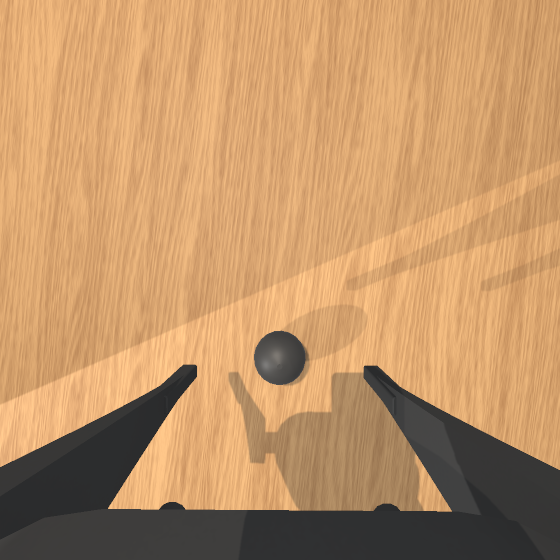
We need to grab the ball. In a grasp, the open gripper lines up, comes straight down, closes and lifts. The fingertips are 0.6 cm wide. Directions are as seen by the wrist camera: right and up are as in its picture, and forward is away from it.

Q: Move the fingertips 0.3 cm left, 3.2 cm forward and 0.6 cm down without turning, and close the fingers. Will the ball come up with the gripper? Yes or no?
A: No

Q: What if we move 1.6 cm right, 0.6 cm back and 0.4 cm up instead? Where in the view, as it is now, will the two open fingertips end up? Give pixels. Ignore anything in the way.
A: [219, 369] and [393, 370]

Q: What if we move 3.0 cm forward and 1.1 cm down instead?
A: [210, 371] and [349, 371]

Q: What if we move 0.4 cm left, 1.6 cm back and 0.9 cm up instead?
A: [180, 366] and [365, 367]

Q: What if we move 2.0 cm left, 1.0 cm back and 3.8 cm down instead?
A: [157, 442] and [335, 443]

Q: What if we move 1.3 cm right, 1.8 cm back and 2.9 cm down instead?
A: [210, 435] and [398, 436]

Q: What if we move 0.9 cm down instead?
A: [197, 386] and [363, 387]

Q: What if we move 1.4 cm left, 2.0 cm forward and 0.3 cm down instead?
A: [186, 364] and [333, 365]

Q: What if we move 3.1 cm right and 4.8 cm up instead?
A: [246, 293] and [412, 294]
